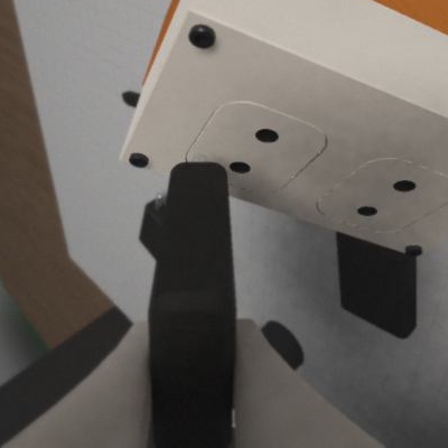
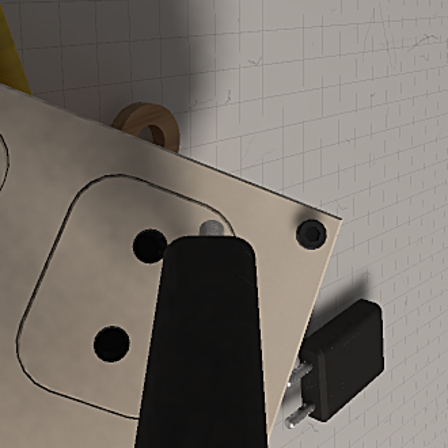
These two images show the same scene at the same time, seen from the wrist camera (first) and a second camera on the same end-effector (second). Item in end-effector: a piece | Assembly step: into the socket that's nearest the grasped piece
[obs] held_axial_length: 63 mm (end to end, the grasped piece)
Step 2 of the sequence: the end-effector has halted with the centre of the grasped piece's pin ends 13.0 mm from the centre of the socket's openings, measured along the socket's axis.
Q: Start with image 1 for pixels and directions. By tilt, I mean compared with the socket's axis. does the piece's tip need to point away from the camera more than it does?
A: no
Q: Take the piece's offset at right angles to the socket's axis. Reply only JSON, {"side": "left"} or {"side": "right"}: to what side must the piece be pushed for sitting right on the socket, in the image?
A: {"side": "right"}
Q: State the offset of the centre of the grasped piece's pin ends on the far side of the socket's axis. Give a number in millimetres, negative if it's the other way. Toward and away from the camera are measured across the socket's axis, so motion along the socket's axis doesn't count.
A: 3.7
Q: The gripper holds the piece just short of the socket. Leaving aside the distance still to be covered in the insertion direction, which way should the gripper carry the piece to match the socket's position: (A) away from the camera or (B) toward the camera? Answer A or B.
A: B
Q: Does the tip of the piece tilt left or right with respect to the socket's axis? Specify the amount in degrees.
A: left, 6.2 deg
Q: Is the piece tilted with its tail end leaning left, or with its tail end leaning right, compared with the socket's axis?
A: right
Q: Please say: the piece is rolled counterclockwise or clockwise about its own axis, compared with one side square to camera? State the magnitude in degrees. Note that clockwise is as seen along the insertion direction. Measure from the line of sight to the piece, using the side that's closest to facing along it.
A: counterclockwise, 1.8 deg
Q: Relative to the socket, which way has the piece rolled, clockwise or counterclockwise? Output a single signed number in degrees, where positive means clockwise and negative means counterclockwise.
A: -22.6
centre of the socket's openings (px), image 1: (252, 152)
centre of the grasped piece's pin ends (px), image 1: (200, 190)
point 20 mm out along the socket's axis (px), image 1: (244, 214)
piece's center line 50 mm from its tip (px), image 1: (194, 326)
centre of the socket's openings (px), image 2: (131, 294)
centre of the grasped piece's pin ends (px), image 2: (211, 278)
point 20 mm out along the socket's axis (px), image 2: (136, 297)
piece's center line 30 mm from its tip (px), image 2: (207, 390)
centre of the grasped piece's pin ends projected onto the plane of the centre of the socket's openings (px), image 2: (202, 277)
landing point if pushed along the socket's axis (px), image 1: (207, 152)
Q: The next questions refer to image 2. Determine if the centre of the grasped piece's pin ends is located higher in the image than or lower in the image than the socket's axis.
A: higher
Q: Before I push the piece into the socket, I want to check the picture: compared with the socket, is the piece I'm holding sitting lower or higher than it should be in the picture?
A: higher
